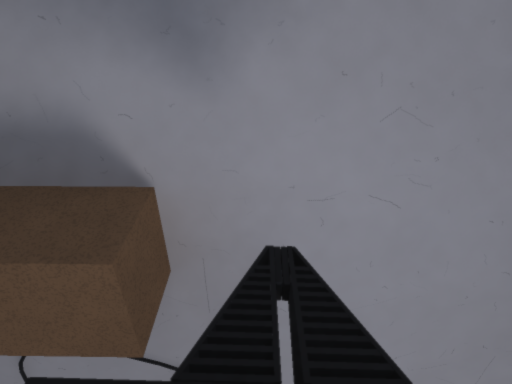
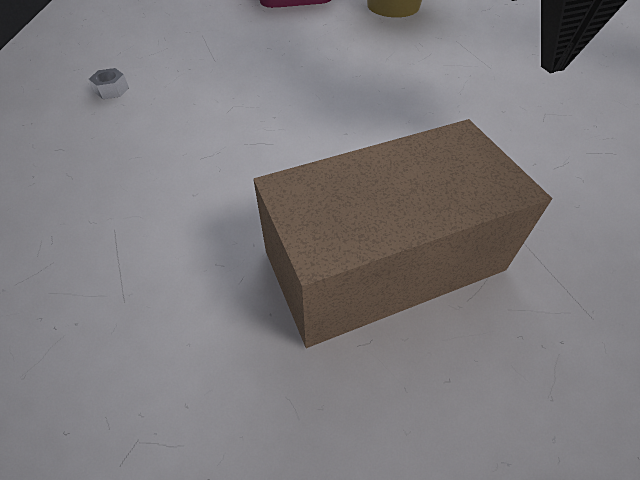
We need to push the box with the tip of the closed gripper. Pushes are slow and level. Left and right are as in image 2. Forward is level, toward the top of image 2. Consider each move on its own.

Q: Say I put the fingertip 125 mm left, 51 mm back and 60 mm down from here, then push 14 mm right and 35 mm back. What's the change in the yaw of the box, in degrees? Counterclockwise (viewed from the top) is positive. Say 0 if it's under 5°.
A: 0

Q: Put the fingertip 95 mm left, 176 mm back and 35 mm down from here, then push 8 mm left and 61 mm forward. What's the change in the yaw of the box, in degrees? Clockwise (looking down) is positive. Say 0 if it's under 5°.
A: 0

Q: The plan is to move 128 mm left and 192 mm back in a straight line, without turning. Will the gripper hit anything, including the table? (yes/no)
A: no

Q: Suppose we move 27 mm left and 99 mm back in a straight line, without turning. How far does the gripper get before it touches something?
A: All the way

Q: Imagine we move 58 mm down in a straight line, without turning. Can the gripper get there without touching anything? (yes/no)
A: yes
